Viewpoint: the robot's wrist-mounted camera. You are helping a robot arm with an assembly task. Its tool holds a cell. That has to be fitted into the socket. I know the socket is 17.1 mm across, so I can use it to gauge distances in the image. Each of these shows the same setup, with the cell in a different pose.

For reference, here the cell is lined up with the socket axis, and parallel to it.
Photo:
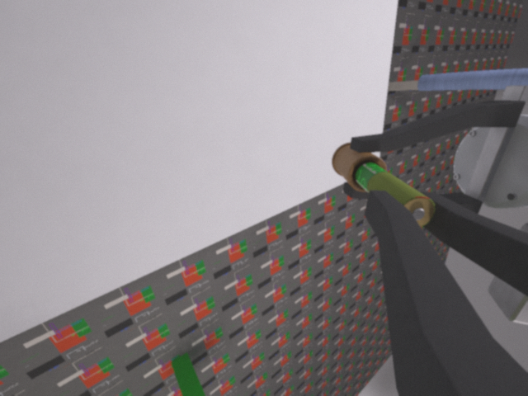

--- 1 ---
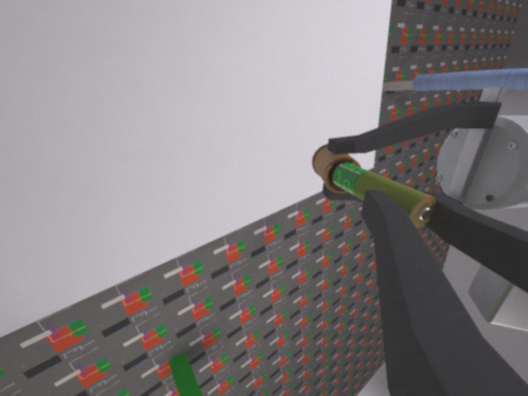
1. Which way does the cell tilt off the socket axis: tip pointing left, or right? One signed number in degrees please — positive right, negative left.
-22

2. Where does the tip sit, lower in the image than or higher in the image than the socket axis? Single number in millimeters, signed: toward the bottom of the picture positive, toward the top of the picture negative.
-1.6
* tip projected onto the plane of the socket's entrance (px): (341, 173)
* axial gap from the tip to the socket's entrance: 2.5 mm

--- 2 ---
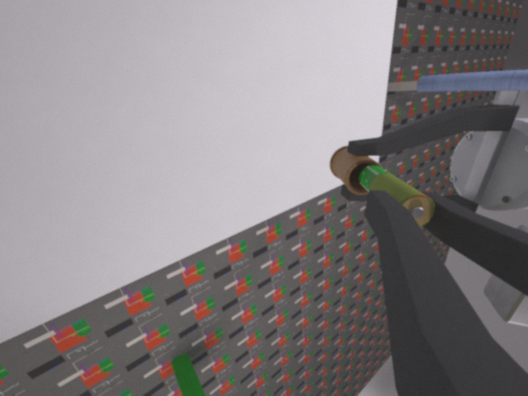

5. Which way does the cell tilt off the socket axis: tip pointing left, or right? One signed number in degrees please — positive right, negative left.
3

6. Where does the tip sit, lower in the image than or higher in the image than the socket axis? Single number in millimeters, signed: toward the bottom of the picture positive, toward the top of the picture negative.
-1.2
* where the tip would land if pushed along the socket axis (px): (370, 175)
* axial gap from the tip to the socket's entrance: 2.4 mm
